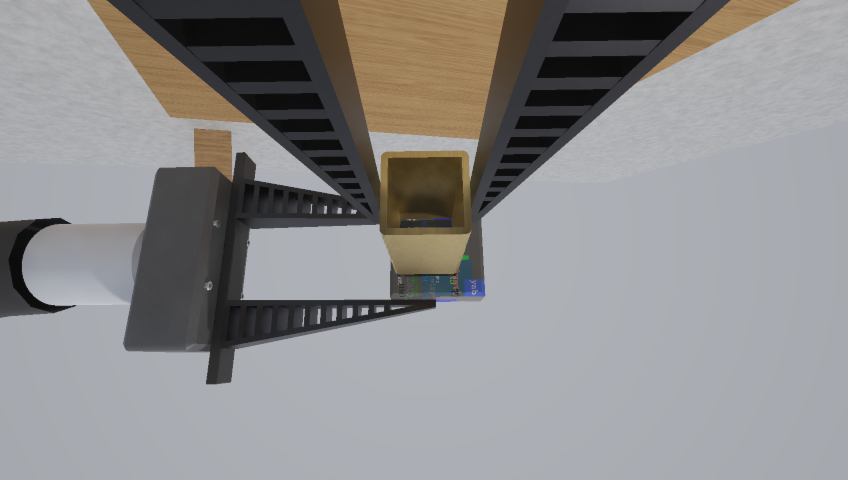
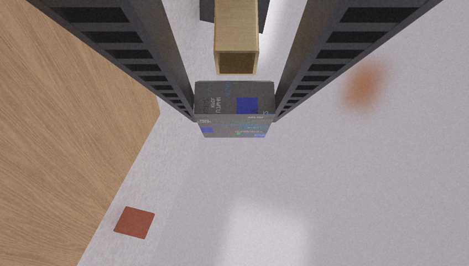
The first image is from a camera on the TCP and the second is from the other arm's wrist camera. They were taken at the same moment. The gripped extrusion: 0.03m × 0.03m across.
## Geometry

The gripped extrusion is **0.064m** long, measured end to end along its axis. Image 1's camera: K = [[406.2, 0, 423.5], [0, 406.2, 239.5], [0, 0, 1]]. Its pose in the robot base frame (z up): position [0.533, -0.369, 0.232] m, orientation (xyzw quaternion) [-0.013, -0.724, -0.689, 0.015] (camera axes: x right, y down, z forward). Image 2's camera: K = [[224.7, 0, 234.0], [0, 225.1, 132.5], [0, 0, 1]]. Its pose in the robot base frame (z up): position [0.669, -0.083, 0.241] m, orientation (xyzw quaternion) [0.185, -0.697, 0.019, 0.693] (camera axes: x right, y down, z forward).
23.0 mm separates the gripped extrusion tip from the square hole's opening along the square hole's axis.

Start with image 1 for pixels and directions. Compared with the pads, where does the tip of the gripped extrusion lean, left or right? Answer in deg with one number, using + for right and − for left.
0.1
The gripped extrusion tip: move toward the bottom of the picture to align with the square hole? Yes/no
No
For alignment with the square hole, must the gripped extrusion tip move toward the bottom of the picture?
No
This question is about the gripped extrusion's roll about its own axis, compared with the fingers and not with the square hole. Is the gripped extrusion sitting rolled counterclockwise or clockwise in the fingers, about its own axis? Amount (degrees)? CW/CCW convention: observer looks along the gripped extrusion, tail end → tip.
0.0°
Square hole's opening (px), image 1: (426, 247)
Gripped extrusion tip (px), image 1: (426, 243)
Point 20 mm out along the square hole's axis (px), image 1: (426, 237)
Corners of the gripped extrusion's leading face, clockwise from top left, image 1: (395, 214), (456, 213), (458, 273), (394, 274)
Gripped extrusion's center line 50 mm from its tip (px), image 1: (425, 206)
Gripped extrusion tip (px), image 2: (236, 64)
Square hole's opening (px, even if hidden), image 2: (230, 94)
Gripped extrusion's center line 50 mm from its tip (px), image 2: (236, 7)
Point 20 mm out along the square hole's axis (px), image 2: (230, 68)
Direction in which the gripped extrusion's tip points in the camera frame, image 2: [0.00, 0.96, -0.28]
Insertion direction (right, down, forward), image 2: [0.00, 0.96, -0.28]
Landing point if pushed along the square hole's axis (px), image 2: (236, 93)
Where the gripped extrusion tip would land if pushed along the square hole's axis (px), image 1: (426, 255)
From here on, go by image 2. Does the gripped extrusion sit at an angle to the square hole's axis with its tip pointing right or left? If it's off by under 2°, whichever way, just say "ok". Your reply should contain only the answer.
ok
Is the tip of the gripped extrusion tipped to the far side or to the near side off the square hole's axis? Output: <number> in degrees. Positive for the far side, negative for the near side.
0.1
